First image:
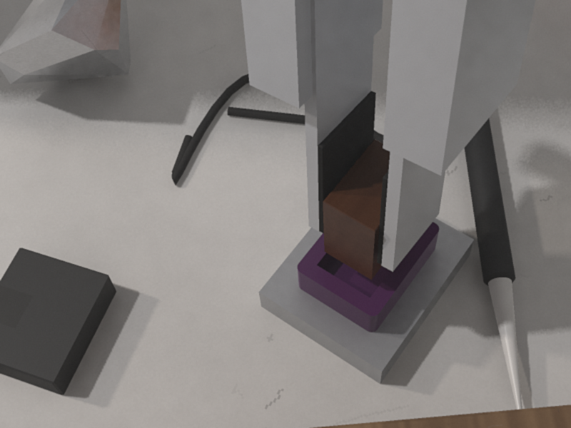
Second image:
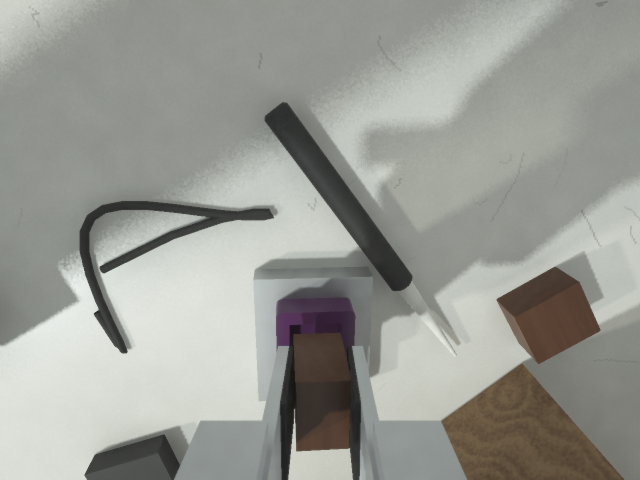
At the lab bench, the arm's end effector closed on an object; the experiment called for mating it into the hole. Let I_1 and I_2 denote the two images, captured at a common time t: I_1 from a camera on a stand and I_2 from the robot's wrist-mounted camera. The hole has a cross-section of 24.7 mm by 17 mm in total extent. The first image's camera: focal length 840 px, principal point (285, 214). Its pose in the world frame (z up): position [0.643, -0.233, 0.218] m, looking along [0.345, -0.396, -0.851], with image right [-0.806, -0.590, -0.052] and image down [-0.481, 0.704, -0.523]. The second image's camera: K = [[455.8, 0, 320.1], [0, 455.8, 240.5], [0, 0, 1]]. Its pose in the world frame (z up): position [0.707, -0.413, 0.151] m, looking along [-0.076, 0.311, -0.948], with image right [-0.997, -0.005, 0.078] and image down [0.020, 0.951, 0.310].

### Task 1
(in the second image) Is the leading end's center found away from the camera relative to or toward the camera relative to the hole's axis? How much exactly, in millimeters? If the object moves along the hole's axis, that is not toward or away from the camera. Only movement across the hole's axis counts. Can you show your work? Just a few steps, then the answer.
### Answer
The second image: leading end at (316, 364), hole at (315, 357)
The first image: leading end at (371, 235), hole at (368, 247)
Let g be the gap along the axis, d the offset away from the second image's camera, and s the offset to the right in the second image
s ≈ 0.1 mm
In the second image it looks 2.1 mm out along the axis: 0.54 g + 0.84 d = 2.1
In the first image it looks 3.3 mm out along the axis: 0.49 g - 0.8 d - 0.35 s = 3.3
Solving: g = 5.3 mm, d = -0.9 mm
Answer: toward, 0.9 mm

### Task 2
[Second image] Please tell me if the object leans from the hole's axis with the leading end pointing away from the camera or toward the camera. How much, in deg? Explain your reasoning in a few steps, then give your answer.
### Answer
If it were straight, the object would be seen about 33° from end-on
It's seen about 34° from end-on
Its back end leans 34 - 33 = 1° away from the camera, so its leading end points toward the camera
Answer: toward, 1 deg

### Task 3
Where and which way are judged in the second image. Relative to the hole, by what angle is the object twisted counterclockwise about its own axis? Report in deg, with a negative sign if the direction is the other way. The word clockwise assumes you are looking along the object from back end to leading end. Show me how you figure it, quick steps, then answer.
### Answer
Across its leading end, its midline runs from (293, 365) to (339, 363)
Matched to the hole, that would run from (293, 365) to (339, 363)
So it's rolled about 0°
Answer: 0

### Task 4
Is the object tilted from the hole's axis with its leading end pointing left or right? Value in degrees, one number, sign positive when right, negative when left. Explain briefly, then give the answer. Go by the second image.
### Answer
Leading end at (316, 364)
20 mm back along its center line: (321, 405)
If it were straight, that would be at (321, 405)
The difference has a component of 0.2 px left
At about 3.61 px/mm, that's 0.2 / 3.61 = 0.1 mm
Its back end leans asin(0.1 / 20) = 0° that way
Answer: 0

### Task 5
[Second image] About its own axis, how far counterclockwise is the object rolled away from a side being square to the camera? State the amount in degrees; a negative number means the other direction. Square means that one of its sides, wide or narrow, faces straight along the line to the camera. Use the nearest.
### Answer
-6
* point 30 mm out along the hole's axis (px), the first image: (372, 186)
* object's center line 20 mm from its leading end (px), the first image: (374, 194)
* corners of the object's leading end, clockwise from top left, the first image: (371, 192), (417, 218), (371, 280), (324, 252)
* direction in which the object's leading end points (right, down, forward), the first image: [0.05, 0.52, 0.85]
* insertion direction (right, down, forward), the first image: [0.05, 0.52, 0.85]
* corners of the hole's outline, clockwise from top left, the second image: (289, 325), (342, 323), (340, 388), (290, 390)
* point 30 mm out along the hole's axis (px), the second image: (323, 419)
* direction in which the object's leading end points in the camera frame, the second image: [-0.08, -0.31, 0.95]
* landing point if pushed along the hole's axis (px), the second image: (315, 355)
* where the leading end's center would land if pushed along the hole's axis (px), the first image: (370, 245)

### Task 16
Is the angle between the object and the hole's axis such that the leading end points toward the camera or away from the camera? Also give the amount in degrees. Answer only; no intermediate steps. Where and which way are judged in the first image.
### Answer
0 deg
